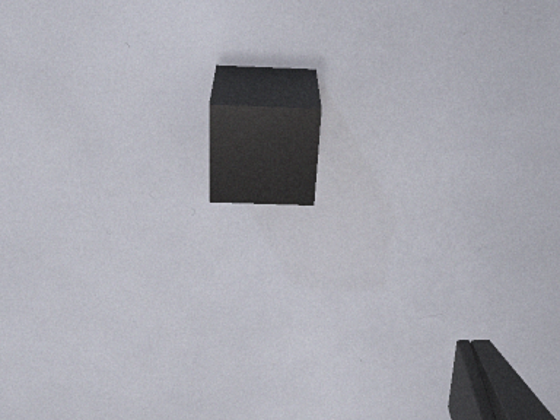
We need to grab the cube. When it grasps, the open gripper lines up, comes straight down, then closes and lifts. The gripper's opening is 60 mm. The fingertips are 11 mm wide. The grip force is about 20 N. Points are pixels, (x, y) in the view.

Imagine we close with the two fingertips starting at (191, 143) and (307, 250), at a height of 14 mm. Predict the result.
It slips out as the fingers close.
